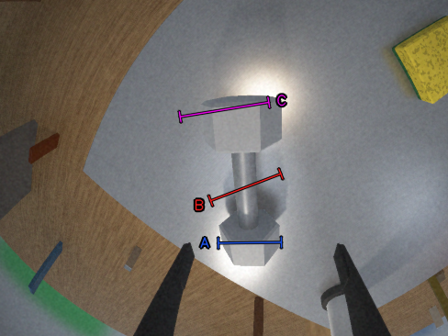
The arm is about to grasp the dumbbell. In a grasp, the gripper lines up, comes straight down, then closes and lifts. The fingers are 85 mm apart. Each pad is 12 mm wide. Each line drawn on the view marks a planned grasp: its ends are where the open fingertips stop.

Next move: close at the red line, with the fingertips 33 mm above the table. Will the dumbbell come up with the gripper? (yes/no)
no
